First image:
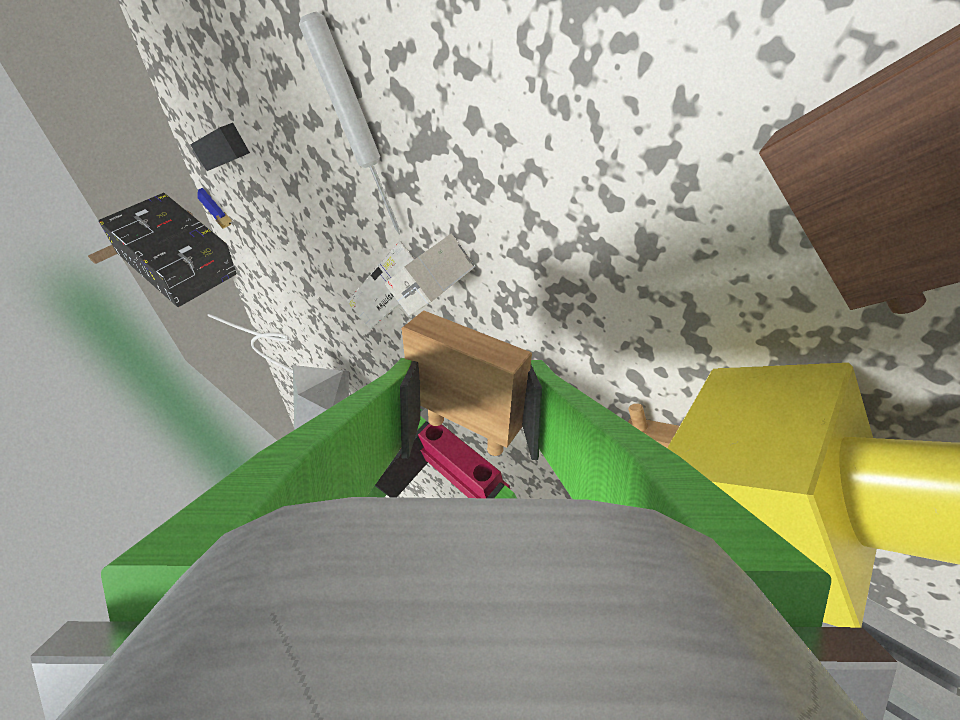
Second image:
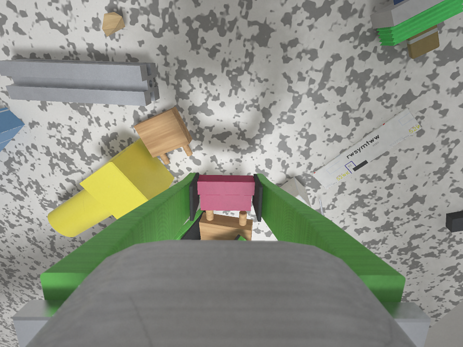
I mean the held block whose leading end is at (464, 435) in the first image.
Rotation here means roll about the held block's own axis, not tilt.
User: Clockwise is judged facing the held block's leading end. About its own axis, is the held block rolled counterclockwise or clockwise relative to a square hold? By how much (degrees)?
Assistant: 31.8° counterclockwise

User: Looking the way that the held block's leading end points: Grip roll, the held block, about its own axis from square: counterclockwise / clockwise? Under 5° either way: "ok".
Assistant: clockwise

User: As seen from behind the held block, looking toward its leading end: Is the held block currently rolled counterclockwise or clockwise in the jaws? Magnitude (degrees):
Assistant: 31.8° clockwise

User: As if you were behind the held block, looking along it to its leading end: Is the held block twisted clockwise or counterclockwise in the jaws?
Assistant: clockwise
